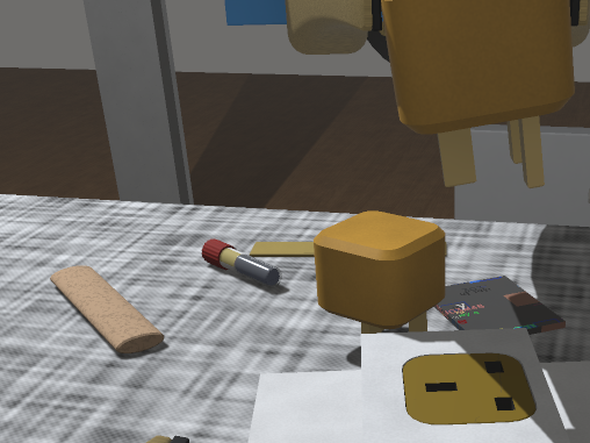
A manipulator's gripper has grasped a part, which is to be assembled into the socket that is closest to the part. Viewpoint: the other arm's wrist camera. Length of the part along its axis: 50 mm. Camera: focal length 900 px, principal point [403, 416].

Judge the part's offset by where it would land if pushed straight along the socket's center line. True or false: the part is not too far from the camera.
True
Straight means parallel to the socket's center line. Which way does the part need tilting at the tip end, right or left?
Left
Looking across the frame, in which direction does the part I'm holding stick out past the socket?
To the right.
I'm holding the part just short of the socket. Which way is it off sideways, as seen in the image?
Right.
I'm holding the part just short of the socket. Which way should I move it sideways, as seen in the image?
Left.
